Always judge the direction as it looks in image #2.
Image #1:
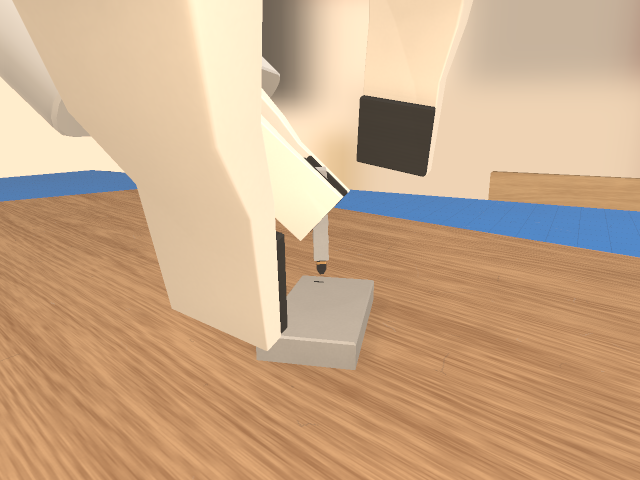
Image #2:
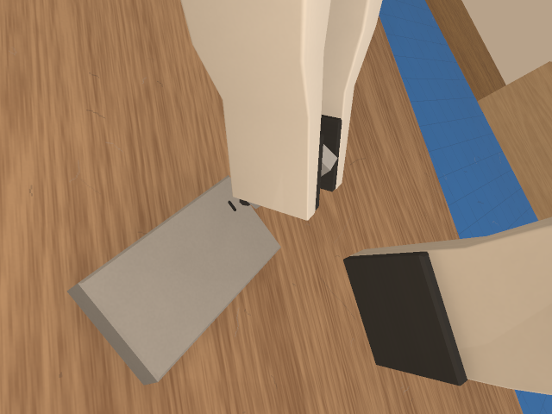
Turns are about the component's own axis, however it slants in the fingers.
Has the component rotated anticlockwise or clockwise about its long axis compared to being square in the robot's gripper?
anticlockwise
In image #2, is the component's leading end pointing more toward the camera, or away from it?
away
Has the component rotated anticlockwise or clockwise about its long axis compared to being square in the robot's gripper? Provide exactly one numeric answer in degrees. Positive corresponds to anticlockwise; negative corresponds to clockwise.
+15
